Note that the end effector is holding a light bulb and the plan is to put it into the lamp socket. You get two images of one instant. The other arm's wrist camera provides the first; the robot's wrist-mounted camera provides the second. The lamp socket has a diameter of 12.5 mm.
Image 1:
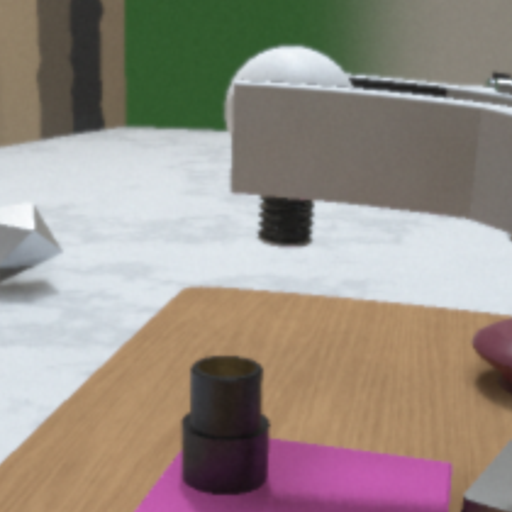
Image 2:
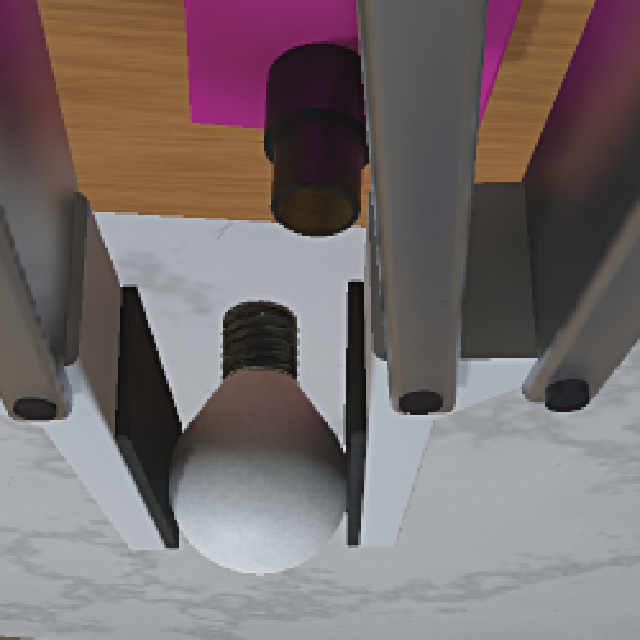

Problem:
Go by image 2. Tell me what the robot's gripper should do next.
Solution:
Swing the light bulb's tail end 2.9° to the left and 2.0° away from the viewer, pivoting on its leading end. Move the light bulb 8.1 mm to the right and 10.2 mm away from the viewer. Then push it straight in.
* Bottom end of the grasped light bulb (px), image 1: [284, 240]
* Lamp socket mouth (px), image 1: [226, 366]
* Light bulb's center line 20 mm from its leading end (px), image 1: [289, 148]
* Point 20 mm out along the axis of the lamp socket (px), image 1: [228, 276]
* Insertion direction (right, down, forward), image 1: [0.01, 0.90, 0.45]
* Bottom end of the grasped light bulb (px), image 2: [260, 319]
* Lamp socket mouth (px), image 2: [315, 211]
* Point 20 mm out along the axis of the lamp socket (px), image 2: [310, 316]
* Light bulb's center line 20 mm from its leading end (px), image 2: [259, 436]
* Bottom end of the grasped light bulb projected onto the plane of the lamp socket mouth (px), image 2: [269, 170]
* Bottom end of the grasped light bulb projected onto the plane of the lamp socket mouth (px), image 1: [280, 359]
